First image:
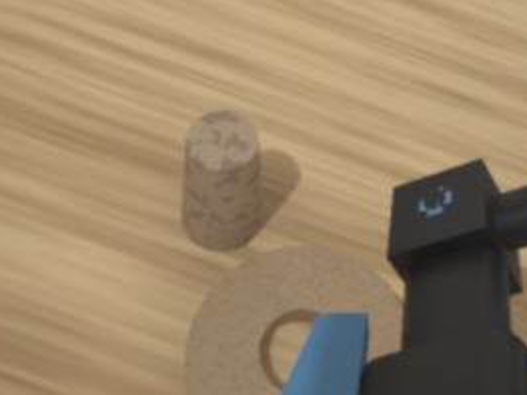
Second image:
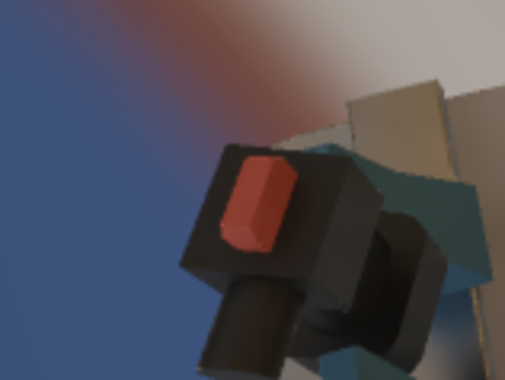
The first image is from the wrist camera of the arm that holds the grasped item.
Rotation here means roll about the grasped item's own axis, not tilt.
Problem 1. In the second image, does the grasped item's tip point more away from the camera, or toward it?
Toward
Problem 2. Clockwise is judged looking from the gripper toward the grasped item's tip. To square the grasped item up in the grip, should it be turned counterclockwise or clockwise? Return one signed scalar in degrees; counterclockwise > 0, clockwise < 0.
-23
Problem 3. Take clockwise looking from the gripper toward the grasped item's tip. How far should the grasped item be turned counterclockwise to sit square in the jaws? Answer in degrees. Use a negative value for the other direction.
-23
